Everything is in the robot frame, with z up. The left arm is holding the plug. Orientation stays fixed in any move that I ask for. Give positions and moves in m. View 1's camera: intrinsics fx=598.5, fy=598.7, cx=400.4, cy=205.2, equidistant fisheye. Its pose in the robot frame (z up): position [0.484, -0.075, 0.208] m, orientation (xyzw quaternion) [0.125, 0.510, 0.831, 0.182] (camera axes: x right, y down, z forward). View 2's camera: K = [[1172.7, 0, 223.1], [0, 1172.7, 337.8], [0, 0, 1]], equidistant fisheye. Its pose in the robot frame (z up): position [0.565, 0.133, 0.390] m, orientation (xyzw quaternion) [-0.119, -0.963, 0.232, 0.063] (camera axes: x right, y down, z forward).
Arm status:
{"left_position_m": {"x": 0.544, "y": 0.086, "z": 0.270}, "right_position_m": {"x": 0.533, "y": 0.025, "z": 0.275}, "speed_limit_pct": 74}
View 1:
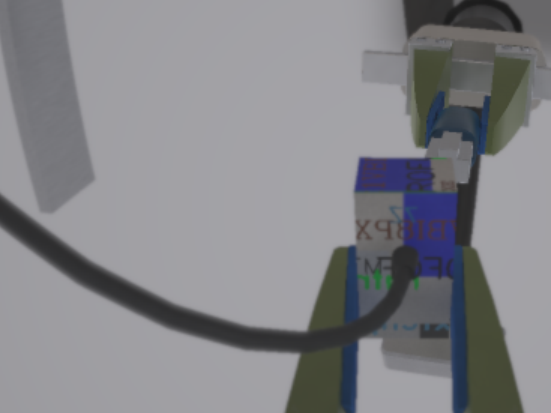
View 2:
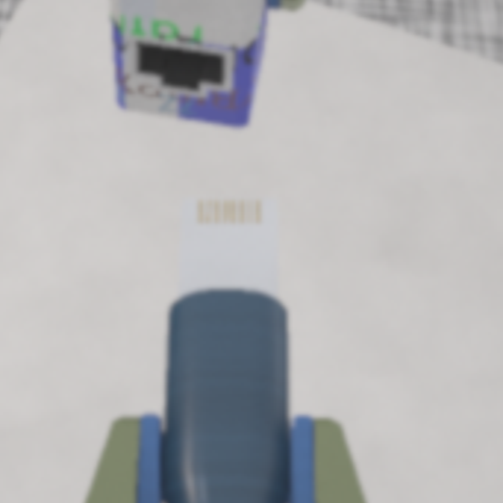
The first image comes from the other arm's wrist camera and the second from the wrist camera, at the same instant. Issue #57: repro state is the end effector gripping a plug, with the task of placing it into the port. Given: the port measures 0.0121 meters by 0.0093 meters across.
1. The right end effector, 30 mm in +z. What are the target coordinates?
{"x": 0.533, "y": 0.025, "z": 0.305}

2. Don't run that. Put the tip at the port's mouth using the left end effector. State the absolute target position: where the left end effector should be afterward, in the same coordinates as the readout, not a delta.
{"x": 0.544, "y": 0.062, "z": 0.271}
